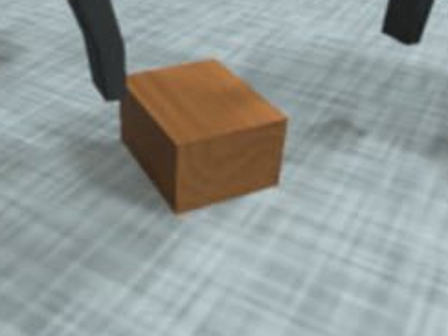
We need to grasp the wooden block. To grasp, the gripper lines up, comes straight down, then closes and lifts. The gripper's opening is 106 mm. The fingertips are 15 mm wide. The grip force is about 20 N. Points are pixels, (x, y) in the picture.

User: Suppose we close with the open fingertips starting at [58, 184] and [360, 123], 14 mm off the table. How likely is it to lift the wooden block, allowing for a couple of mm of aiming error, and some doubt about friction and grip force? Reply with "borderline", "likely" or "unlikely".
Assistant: likely
